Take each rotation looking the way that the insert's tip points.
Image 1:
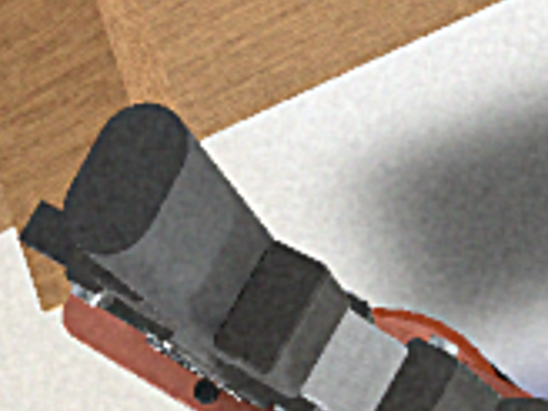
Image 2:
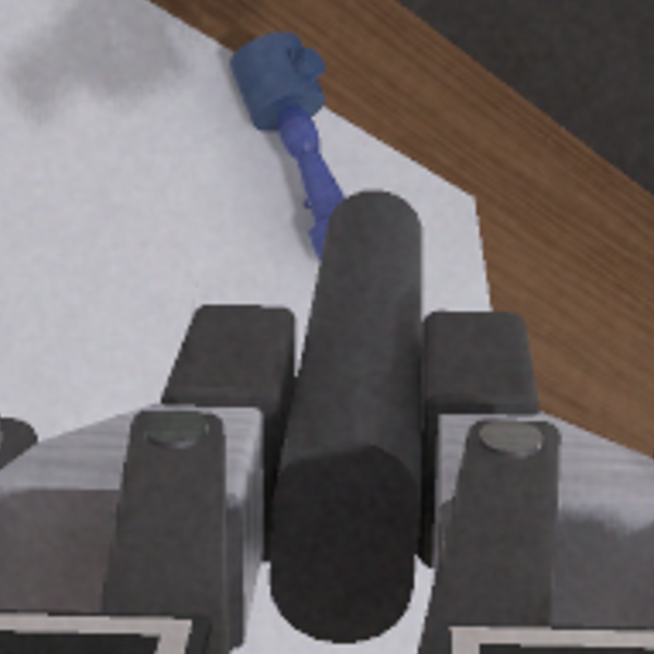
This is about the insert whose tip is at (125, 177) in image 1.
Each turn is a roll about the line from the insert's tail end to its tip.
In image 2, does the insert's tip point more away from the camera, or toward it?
Away

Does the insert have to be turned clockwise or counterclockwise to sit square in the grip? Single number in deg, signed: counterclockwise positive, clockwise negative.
3

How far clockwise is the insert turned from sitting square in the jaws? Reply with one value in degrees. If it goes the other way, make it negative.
3
